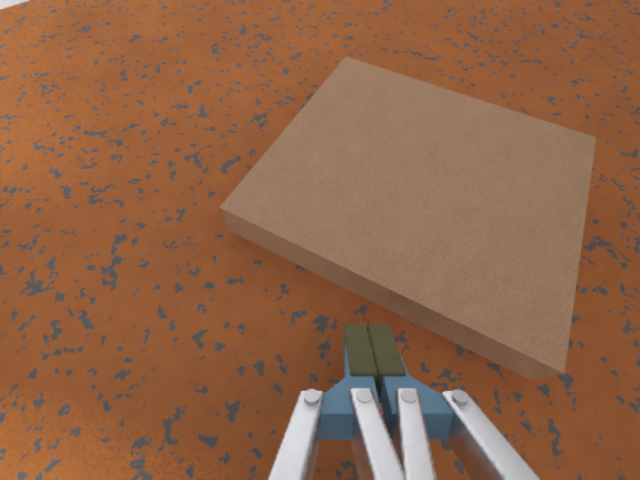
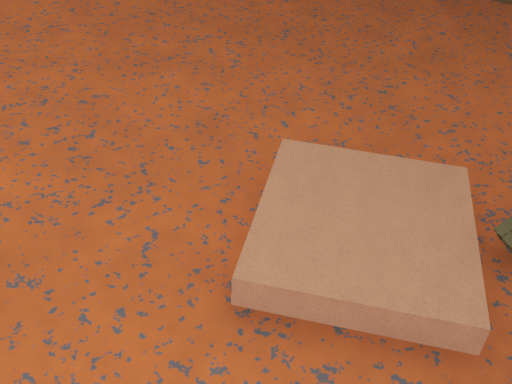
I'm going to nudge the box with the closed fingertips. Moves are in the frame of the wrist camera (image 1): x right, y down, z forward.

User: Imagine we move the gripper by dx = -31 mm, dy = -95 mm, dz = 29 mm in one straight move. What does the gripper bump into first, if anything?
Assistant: The box
